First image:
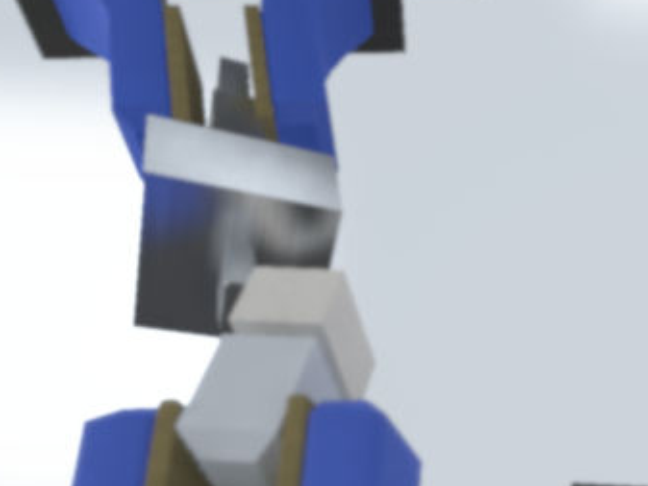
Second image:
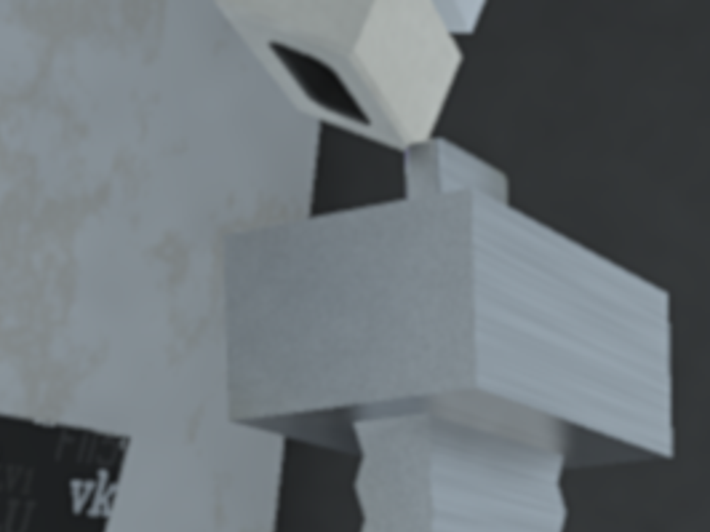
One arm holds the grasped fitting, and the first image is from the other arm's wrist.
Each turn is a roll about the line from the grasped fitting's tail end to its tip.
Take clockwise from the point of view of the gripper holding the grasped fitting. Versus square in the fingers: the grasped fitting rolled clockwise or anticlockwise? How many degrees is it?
Anticlockwise, 18°

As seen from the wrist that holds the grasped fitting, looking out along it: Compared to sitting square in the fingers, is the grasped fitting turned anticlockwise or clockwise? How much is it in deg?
Anticlockwise, 18°

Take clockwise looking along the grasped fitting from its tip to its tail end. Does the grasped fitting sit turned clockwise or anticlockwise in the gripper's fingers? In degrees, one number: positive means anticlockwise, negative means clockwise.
-18

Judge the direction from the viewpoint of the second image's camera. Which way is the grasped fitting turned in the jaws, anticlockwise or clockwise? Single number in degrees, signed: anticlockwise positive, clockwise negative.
18
